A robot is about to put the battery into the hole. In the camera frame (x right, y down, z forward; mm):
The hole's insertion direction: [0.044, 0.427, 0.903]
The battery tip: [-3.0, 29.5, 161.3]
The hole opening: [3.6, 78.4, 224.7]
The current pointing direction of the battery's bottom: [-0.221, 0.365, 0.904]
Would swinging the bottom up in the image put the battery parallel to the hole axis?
no

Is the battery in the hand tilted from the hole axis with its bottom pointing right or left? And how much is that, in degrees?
left, 15.3°

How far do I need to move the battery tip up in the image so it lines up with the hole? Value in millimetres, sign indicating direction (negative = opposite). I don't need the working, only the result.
-17.1

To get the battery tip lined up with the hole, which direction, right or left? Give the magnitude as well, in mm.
right, 3.2 mm
